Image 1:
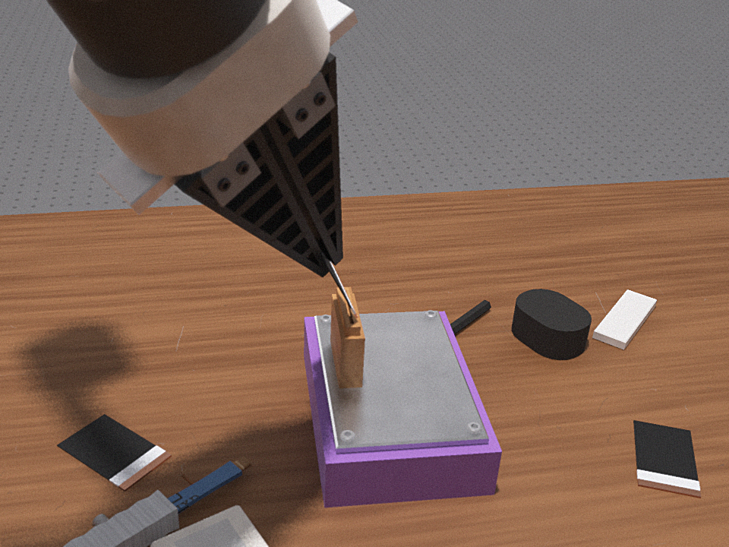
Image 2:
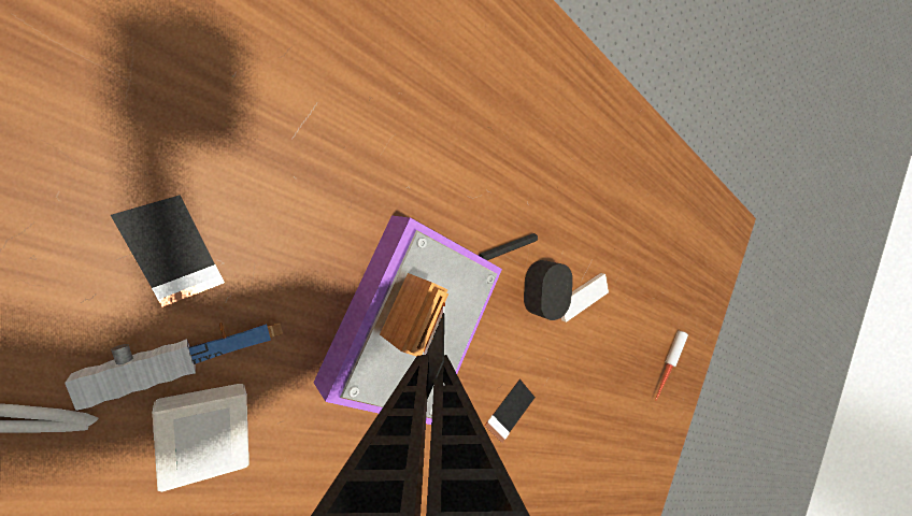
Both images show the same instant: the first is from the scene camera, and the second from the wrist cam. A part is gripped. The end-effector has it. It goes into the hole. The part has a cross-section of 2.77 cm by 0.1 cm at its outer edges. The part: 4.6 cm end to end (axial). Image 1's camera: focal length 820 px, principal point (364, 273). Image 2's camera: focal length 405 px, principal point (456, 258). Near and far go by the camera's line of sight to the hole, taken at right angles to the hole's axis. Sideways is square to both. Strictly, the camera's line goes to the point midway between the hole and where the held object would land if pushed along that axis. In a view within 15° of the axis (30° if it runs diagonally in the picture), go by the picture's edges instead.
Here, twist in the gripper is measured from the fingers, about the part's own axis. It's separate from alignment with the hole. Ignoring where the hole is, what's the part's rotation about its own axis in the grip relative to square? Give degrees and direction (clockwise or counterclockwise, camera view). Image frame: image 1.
20.2° clockwise
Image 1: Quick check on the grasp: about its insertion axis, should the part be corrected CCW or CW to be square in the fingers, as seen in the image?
CCW
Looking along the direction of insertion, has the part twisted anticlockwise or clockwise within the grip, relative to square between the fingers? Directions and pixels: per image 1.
clockwise
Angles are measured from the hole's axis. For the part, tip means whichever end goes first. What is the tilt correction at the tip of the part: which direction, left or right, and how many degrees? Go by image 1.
Left, 16.8°
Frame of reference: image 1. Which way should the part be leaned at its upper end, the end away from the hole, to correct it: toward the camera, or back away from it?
Back away from it
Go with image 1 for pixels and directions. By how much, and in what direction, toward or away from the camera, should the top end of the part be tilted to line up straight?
29.4° away from the camera
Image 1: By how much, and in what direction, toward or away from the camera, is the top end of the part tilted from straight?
29.4° toward the camera
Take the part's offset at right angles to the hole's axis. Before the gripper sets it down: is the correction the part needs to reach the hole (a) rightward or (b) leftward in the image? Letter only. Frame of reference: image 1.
a
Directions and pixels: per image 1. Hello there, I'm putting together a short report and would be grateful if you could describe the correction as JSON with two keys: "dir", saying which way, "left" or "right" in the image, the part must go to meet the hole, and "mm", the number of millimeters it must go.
{"dir": "right", "mm": 1.2}
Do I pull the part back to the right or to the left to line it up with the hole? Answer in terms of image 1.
right
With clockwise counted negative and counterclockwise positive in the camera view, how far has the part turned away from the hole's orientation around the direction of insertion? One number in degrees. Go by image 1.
+11.4°
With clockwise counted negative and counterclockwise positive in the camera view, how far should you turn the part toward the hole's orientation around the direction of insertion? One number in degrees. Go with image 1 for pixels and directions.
-11.4°
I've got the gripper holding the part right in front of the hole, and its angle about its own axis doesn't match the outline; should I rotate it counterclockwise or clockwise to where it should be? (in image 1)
Rotate it 11.4° clockwise.
